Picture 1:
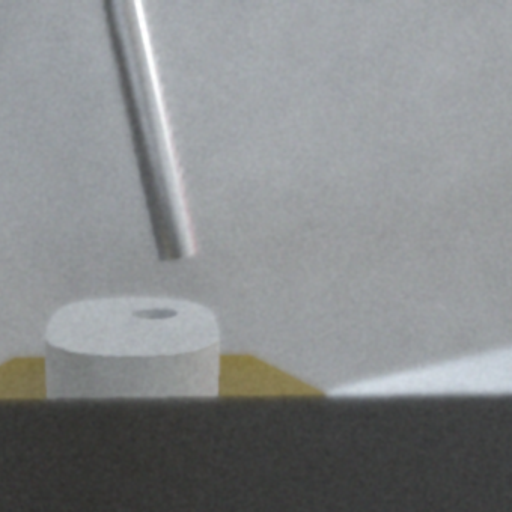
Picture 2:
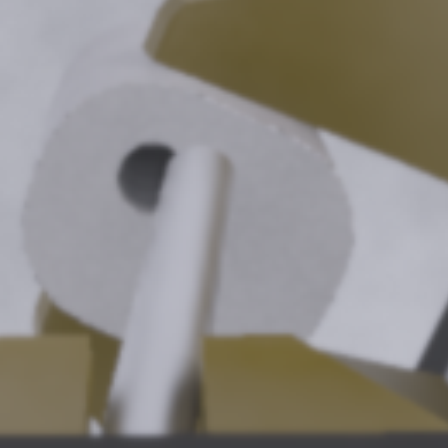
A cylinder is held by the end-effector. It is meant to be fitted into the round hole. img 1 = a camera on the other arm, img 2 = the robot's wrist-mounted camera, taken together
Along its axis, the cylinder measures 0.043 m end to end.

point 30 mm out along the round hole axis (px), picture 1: (154, 47)
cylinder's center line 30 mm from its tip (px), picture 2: (157, 393)
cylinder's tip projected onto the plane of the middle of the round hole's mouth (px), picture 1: (178, 318)
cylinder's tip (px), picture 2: (201, 180)
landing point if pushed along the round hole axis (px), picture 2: (198, 158)
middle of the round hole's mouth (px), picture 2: (153, 179)
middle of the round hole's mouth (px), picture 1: (154, 312)

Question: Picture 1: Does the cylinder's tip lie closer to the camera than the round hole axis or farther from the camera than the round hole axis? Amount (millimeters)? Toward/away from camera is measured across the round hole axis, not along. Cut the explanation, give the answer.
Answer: closer, 2.4 mm

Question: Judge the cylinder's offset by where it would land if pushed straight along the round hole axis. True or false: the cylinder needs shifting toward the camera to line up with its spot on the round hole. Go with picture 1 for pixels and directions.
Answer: False
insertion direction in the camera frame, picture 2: [-0.03, -0.34, 0.94]
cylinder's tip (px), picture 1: (179, 255)
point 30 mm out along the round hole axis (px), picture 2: (156, 288)

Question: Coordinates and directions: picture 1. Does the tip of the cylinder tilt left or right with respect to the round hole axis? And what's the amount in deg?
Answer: right, 13 degrees

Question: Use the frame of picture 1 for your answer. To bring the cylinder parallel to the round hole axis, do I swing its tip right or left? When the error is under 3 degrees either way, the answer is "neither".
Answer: left

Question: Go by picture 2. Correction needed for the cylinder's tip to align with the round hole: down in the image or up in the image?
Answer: down

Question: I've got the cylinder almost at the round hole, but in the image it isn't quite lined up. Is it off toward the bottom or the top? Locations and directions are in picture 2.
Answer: top
